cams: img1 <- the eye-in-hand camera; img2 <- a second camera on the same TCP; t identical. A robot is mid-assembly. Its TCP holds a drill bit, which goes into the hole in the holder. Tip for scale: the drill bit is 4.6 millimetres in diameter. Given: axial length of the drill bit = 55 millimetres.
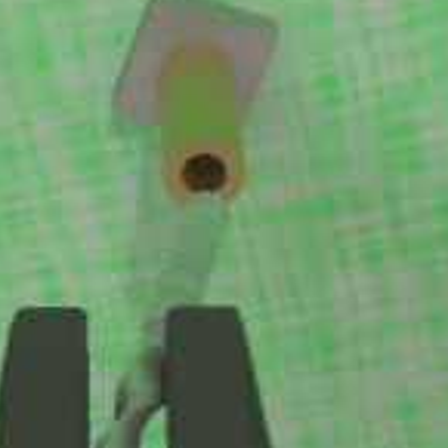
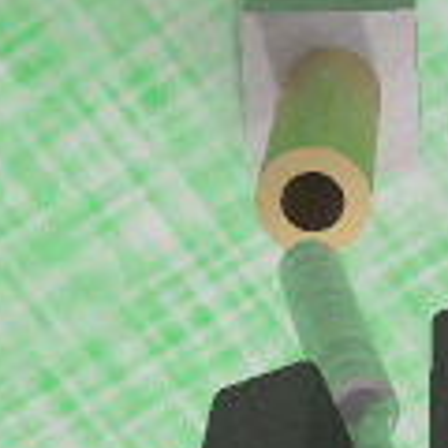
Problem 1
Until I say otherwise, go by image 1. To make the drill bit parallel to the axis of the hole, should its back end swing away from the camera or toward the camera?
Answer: away
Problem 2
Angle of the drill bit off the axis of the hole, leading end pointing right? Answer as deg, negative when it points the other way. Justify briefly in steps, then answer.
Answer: Leading end at (208, 210)
30 mm back along its center line: (154, 364)
If it were straight, that would be at (223, 374)
The difference has a component of 68.0 px left
At about 11.35 px/mm, that's 68.0 / 11.35 = 6.0 mm
Its back end leans asin(6.0 / 30) = 12° that way, so its leading end points right
Final answer: 12
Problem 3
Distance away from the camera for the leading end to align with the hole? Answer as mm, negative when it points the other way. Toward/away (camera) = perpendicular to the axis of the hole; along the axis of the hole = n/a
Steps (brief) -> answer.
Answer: Image 1: leading end at (208, 210), hole at (204, 174)
Image 2: leading end at (309, 267), hole at (312, 201)
Let g be the gap along the axis, d the offset away from image 1's camera, and s the offset to the right in image 1
s ≈ 0.1 mm
In image 1 it looks 3.7 mm out along the axis: 0.47 g + 0.88 d = 3.7
In image 2 it looks 4.6 mm out along the axis: 0.38 g - 0.75 d + 0.54 s = 4.6
Solving: g = 9.9 mm, d = -1.1 mm
Final answer: 1.1
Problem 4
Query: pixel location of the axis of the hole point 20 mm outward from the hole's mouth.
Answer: (212, 270)
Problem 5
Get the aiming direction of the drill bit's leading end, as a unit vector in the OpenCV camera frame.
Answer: [0.21, -0.40, 0.89]
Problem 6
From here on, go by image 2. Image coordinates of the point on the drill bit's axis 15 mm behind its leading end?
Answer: (339, 351)
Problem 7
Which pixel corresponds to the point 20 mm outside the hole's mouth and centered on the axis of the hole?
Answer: (292, 316)
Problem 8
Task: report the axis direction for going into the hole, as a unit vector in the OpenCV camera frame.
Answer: [0.00, -0.25, 0.97]
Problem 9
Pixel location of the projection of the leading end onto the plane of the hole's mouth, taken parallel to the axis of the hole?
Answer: (317, 214)
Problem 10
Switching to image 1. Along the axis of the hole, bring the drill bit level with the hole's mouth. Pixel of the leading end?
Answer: (204, 165)
